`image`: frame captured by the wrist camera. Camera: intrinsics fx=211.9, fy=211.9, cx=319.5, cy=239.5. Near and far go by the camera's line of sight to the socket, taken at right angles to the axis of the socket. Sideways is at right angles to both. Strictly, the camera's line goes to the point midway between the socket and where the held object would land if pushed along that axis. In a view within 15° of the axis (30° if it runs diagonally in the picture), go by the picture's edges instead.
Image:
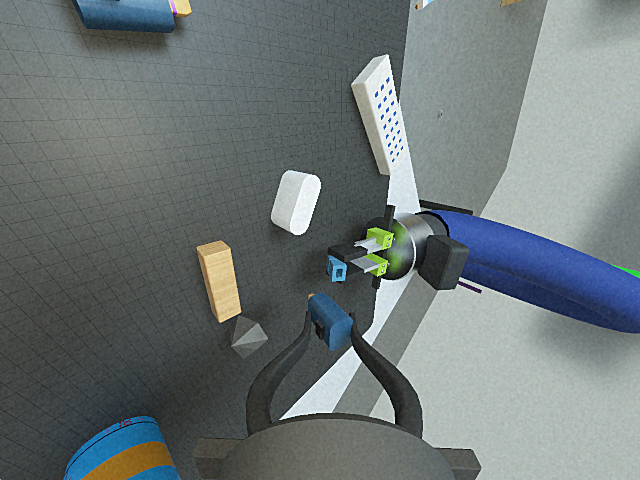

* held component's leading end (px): (310, 296)
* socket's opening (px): (339, 273)
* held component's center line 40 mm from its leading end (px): (336, 328)
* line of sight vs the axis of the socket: 36°
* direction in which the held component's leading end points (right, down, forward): [-0.50, -0.34, 0.80]
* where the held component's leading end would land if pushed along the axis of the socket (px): (306, 282)
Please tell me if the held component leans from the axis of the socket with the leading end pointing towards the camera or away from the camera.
towards
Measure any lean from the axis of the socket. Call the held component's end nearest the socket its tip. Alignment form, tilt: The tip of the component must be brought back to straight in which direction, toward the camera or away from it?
The tip must be brought back 7° away from the camera.
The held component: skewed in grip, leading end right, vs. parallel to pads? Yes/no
no
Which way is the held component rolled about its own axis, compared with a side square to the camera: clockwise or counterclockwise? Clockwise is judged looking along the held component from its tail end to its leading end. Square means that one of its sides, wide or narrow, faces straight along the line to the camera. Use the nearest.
clockwise
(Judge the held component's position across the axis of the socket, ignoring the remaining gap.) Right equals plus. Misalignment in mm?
-32 mm
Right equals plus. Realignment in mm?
32 mm
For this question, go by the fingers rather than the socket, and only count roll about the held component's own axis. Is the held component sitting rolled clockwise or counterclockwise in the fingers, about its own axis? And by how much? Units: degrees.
Can't tell exactly from this view: somewhere between 27° clockwise and 4° counterclockwise. I'd look again from closer, or from another side.
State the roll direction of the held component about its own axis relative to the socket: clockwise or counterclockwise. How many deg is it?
Unclear from this view: probably between 14° clockwise and 17° counterclockwise. I'd look again from closer, or from another side.
